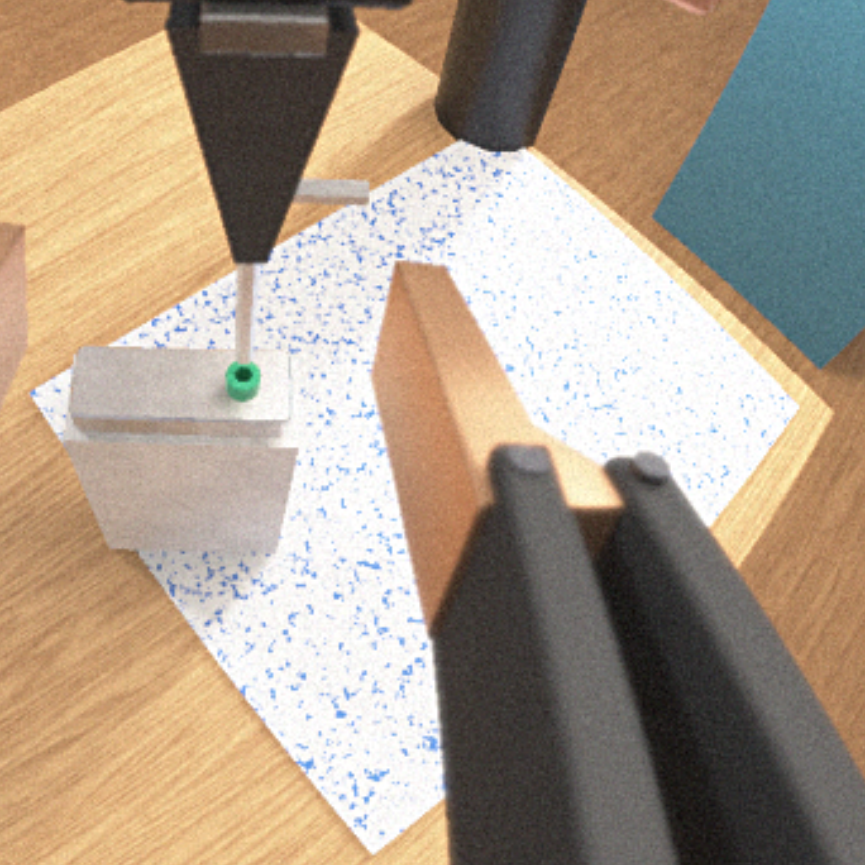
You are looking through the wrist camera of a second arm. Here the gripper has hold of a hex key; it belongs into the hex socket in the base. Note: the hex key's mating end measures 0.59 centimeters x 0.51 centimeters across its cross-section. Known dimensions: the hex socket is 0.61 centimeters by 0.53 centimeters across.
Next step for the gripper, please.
It's lined up and straight, so push it straight in.
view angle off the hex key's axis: 30 deg
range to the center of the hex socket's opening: 25.2 cm
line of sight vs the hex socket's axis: 29 deg
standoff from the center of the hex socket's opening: 10.8 mm
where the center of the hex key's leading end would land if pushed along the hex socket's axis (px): x=243, y=374
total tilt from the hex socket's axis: 0 deg
